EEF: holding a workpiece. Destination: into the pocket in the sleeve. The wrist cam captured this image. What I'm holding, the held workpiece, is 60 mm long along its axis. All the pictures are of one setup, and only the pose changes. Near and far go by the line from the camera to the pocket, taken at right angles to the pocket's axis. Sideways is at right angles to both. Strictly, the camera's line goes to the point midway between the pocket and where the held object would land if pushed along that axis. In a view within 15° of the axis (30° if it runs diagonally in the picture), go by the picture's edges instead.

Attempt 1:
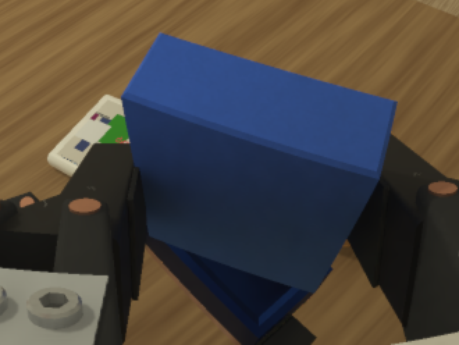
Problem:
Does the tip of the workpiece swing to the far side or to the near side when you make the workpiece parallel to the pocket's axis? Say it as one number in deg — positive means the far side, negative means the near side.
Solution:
2

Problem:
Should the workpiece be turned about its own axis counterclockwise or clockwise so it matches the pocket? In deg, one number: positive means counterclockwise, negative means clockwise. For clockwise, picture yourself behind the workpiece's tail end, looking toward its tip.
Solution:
-26

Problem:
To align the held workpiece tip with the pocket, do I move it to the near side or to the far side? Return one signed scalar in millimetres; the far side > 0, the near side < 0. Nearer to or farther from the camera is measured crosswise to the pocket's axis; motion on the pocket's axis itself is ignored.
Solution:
8.1

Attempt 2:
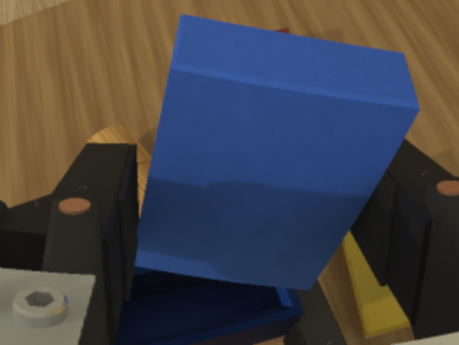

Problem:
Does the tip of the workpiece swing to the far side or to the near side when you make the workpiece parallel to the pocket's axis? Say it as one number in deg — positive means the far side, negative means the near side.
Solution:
11

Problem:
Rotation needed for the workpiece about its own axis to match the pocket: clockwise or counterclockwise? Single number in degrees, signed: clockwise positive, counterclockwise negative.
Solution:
-21

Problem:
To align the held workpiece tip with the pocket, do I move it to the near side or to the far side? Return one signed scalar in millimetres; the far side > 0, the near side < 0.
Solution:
-2.0

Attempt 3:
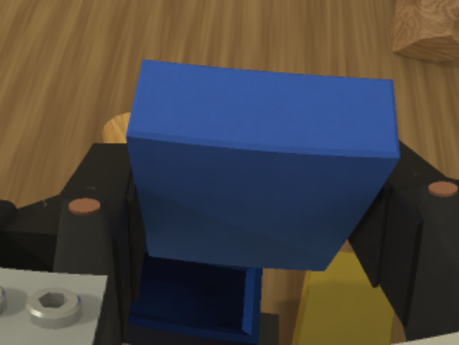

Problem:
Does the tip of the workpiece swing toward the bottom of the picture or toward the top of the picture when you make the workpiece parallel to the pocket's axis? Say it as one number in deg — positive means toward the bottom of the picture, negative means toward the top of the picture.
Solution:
2

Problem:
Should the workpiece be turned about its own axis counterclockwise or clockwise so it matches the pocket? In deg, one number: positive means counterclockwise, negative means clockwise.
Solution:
1

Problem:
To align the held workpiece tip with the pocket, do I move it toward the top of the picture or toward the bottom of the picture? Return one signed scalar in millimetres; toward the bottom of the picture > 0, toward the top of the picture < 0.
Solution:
1.9

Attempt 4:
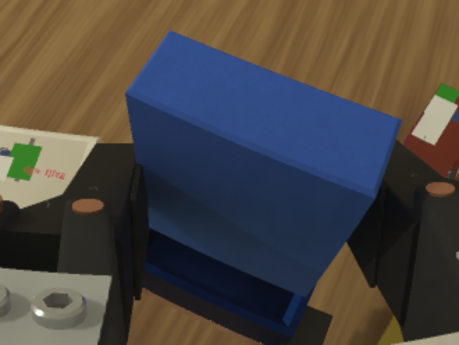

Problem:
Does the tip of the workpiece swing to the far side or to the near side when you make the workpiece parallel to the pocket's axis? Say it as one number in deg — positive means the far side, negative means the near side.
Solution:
0

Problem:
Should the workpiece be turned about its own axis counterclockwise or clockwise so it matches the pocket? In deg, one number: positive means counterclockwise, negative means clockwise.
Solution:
1

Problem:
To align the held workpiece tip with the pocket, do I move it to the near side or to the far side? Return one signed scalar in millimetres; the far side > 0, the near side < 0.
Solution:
2.7

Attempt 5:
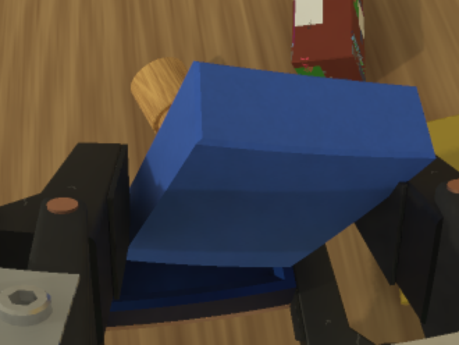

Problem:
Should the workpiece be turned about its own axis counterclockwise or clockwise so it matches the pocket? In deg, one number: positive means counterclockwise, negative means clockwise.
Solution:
6
